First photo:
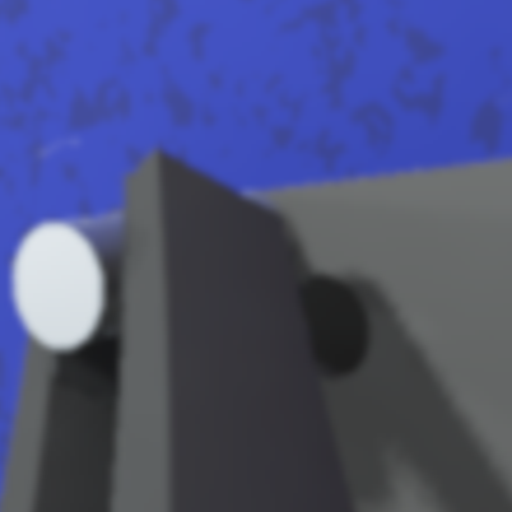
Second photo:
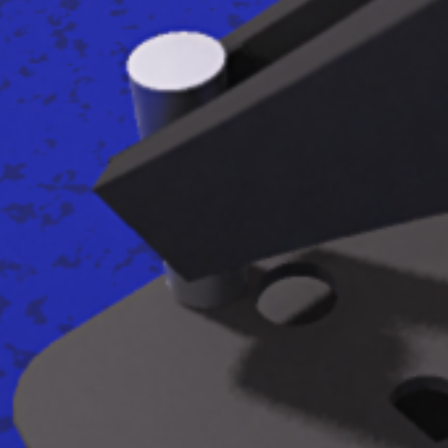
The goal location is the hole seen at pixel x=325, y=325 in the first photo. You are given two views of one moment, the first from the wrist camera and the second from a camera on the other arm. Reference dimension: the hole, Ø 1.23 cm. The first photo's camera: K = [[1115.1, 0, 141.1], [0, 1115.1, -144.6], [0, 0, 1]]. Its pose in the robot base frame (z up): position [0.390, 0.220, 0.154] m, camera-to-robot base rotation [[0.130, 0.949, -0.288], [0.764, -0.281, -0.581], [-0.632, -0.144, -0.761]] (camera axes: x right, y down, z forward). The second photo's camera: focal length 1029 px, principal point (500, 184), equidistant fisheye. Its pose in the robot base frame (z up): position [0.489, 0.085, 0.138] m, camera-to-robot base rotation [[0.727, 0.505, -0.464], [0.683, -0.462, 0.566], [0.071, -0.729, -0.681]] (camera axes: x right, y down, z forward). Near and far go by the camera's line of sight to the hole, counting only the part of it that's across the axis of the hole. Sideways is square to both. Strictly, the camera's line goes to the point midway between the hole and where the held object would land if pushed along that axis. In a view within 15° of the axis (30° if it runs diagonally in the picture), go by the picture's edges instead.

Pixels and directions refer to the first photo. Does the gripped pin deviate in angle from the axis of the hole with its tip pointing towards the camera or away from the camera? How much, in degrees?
away, 1°

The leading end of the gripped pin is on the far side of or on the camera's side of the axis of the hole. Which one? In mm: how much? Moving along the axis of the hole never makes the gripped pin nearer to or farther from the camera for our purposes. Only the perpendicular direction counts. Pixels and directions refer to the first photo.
far side, 6.4 mm

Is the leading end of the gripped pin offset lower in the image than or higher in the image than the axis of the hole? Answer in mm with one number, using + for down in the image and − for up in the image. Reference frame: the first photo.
-11.8

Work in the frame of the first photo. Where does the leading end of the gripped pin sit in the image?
(254, 241)

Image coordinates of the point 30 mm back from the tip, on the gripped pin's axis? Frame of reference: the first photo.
(109, 273)

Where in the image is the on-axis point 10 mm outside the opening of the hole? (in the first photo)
(282, 340)

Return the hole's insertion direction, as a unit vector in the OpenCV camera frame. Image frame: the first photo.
[0.63, 0.14, 0.76]

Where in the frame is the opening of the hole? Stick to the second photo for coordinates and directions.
(296, 292)

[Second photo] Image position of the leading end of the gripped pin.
(207, 276)

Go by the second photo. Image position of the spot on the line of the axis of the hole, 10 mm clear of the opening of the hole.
(291, 245)

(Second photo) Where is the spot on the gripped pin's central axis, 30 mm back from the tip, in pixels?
(183, 115)

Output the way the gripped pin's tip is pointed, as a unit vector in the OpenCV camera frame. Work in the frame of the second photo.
[-0.09, 0.74, 0.67]

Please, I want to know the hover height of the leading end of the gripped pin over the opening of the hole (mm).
0.8 mm

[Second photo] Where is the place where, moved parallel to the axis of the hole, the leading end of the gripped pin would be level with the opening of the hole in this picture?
(208, 280)

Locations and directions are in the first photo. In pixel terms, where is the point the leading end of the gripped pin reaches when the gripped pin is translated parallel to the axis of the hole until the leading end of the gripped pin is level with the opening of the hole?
(258, 240)
